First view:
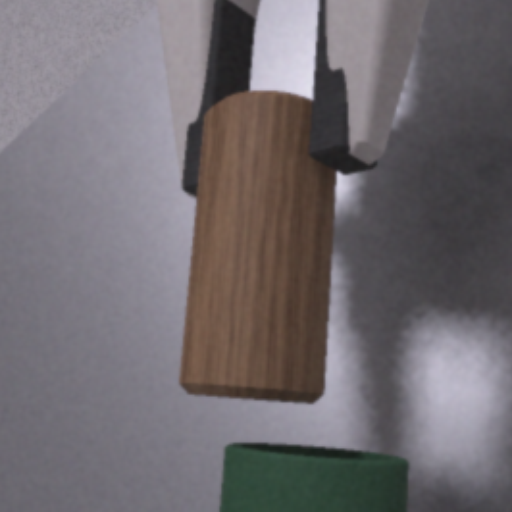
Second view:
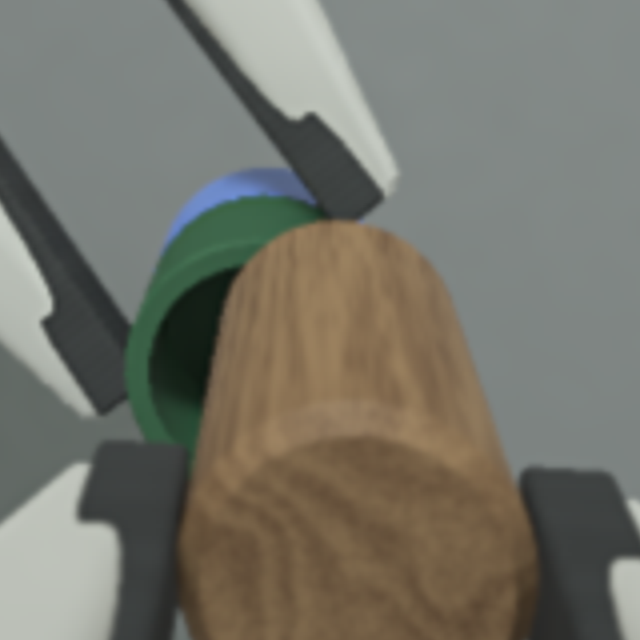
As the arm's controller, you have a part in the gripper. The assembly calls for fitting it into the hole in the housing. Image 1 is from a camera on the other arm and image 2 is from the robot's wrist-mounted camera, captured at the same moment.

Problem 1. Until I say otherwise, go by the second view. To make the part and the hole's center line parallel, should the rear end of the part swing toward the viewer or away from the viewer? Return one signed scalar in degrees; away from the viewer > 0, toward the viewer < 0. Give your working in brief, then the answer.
If it were straight, the part would be seen about 19° from end-on
It's seen about 19° from end-on
Its rear end leans 19 - 19 = 0°
So: 0
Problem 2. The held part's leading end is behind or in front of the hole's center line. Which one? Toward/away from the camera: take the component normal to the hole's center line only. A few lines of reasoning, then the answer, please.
The second view: tip at (339, 332), hole at (259, 374)
The first view: tip at (250, 399), hole at (315, 451)
Let g be the gap along the axis, d the offset away from the second view's camera, and s the offset to the right in the second view
s ≈ 7.2 mm
In the second view it looks -4.3 mm out along the axis: 0.36 g + 0.93 d - 0.07 s = -4.3
In the first view it looks 6.5 mm out along the axis: 1.0 g + 0.05 d + 0.04 s = 6.5
Solving: g = 6.5 mm, d = -6.6 mm
So: in front
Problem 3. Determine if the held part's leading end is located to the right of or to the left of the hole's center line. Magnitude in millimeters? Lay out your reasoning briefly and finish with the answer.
Tip at (339, 332), hole at (259, 374)
Gap along the axis ≈ 6.6 mm
Pushed straight in, it lands at (337, 308)
Its miss has a component of 76.7 px to the right
Scale that way ≈ 10.58 px/mm
Offset = 76.7 / 10.58 = 7.2 mm
So: 7.2 mm right
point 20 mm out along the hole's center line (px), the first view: (323, 312)
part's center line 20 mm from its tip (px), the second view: (345, 423)
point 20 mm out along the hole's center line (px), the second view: (250, 466)
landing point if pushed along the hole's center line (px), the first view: (247, 445)
